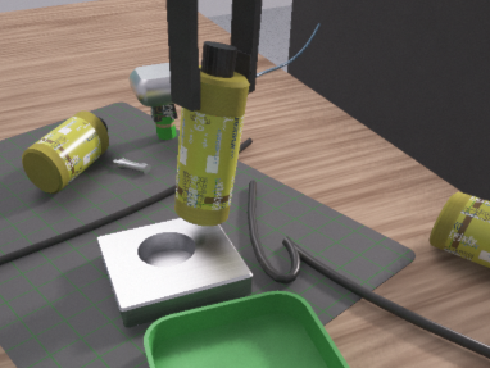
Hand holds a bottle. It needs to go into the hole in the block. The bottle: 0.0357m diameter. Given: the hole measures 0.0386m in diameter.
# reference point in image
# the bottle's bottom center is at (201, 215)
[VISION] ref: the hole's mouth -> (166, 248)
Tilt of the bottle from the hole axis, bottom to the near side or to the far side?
Near side
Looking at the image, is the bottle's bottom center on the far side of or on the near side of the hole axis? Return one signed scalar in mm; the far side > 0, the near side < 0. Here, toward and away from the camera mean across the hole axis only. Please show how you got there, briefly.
Bottom at (201, 215), hole at (166, 248)
Gap along the axis ≈ 11.0 mm
Pushed straight in, it lands at (202, 229)
Its miss has a component of 15.3 px to the far side
Scale that way ≈ 0.87 px/mm
Offset = 15.3 / 0.87 = 17.6 mm
So: 17.6
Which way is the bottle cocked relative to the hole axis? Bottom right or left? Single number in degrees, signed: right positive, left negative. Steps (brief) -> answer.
Bottom at (201, 215)
50 mm back along its center line: (210, 131)
If it were straight, that would be at (194, 134)
The difference has a component of 16.7 px right
At about 1.73 px/mm, that's 16.7 / 1.73 = 9.7 mm
Its rear end leans asin(9.7 / 50) = 11° that way, so its bottom points left
So: -11
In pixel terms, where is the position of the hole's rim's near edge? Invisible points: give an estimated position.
(167, 266)
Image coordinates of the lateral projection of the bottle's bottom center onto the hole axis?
(164, 233)
